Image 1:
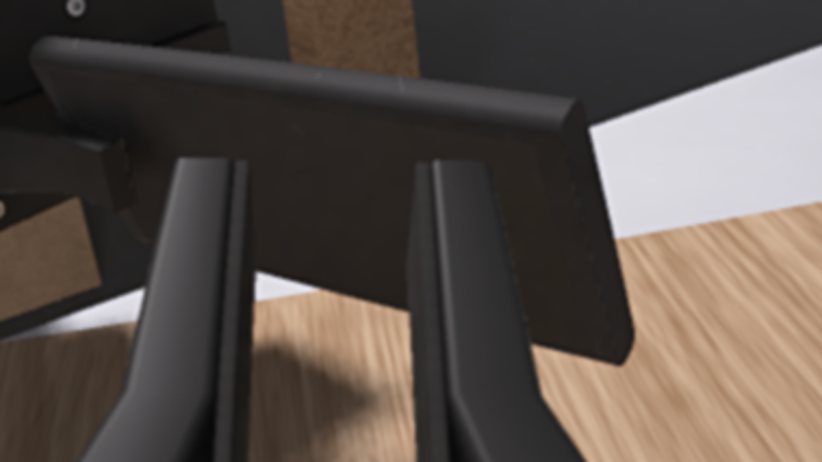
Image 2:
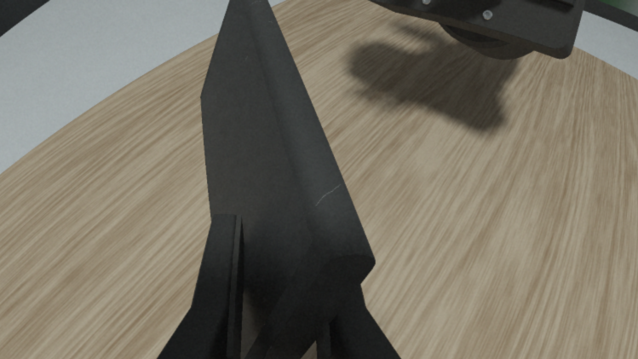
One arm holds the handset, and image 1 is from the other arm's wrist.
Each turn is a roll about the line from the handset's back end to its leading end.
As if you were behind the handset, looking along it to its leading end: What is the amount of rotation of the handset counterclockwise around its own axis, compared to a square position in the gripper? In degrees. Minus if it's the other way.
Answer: -18
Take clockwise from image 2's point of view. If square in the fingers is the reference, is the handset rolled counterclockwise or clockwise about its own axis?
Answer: Clockwise
